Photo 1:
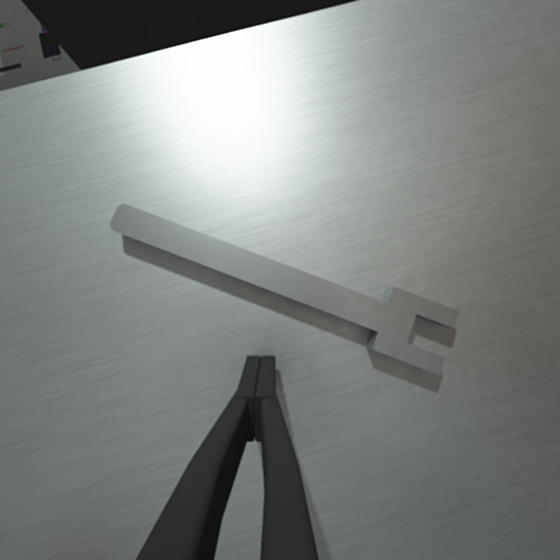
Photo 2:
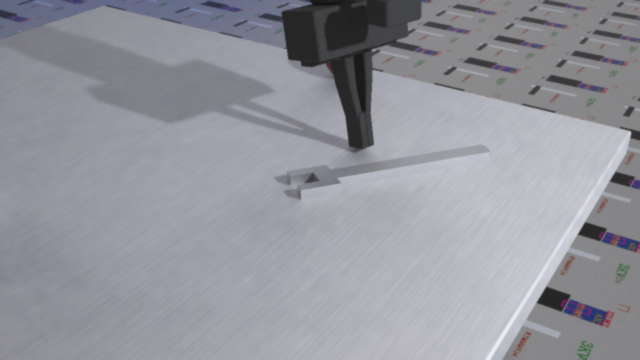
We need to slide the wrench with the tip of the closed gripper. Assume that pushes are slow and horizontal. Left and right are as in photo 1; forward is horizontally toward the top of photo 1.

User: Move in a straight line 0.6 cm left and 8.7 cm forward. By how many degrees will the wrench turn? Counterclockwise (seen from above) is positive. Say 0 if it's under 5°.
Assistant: -23
